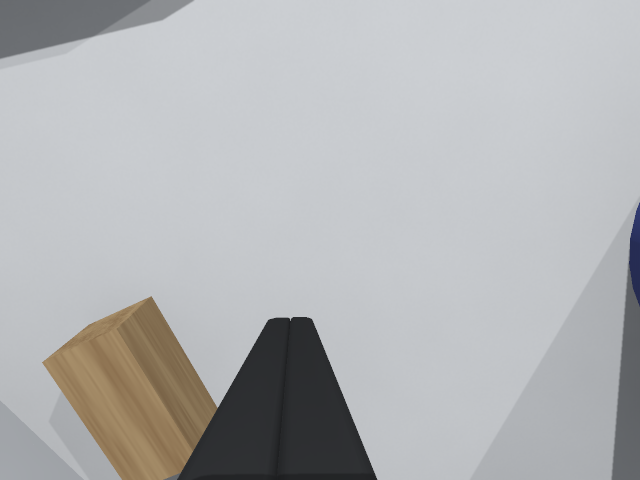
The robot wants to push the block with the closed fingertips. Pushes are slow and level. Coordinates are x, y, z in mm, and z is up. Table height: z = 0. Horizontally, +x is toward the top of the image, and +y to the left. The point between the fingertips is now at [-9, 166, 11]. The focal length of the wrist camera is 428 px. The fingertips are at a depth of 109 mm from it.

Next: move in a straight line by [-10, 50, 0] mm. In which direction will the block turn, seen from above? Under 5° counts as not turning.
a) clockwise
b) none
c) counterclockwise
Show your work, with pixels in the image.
The push goes from [291, 327] to [101, 364].
In the image, it goes mostly left.
The center of mass is at [141, 390].
The push's line passes above the center of mass.
Pushing left, above the center of mass, turns it counterclockwise.
Answer: c

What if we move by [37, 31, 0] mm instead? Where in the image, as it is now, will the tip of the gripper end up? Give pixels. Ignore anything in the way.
[157, 183]

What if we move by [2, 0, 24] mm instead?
[283, 372]
